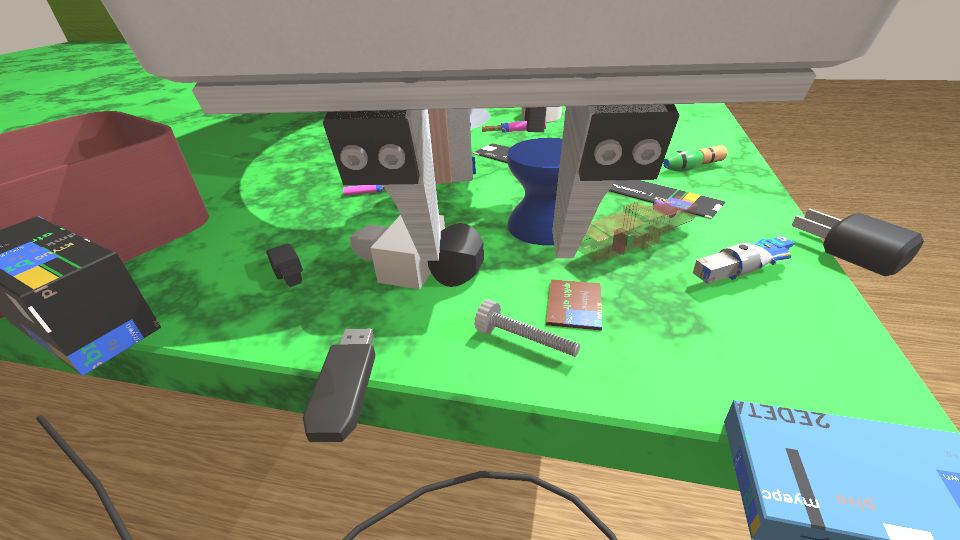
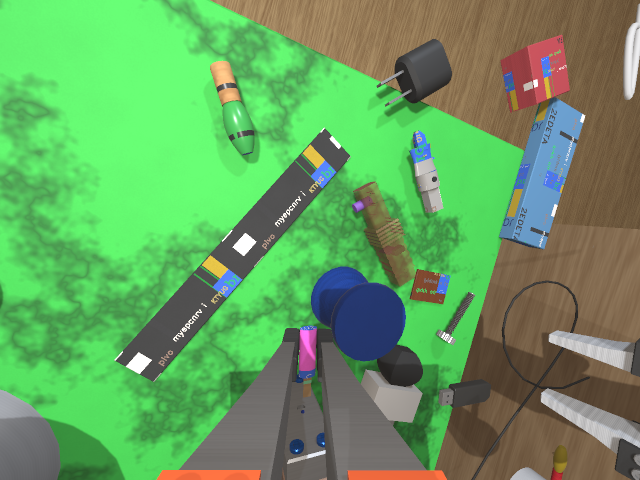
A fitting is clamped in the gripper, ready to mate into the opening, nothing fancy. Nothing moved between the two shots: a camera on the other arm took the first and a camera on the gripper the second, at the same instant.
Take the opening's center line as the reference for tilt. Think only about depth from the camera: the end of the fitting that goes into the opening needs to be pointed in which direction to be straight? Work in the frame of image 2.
Toward the camera
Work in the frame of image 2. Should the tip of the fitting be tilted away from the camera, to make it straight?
No
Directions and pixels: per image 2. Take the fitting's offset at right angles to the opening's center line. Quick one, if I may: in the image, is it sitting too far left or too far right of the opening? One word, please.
right
